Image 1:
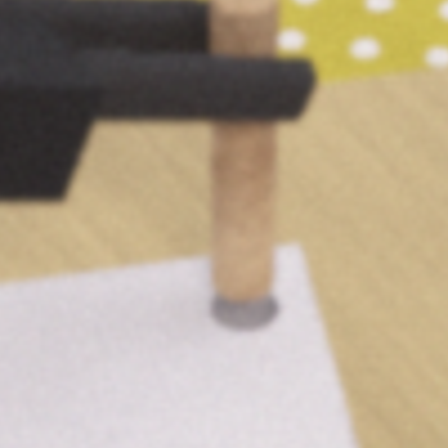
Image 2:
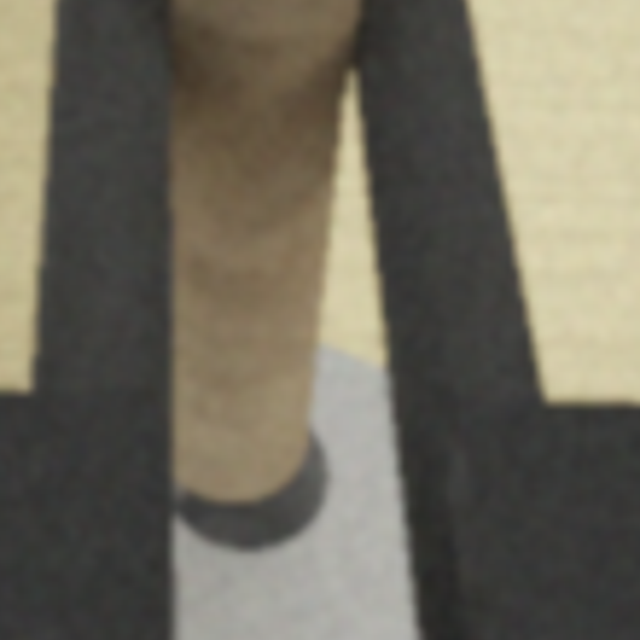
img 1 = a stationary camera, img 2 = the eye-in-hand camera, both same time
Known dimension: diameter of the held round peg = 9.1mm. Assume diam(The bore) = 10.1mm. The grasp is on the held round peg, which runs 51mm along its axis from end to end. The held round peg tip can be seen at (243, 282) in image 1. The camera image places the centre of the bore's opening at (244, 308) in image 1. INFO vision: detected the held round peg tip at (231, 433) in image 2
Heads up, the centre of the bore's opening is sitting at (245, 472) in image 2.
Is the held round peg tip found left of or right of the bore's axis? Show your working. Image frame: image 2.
Leading end at (231, 433), bore at (245, 472)
Gap along the axis ≈ 4.0 mm
Pushed straight in, it lands at (228, 466)
Its miss has a component of 17.8 px left
Scale that way ≈ 16.75 px/mm
Offset = 17.8 / 16.75 = 1.1 mm
Final answer: Left
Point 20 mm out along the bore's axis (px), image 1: (245, 200)
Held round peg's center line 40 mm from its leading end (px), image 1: (244, 55)
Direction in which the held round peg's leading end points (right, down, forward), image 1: [0.07, 0.61, 0.79]
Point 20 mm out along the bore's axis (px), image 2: (261, 295)
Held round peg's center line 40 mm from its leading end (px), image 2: (262, 32)
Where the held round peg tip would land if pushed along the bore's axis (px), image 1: (242, 303)
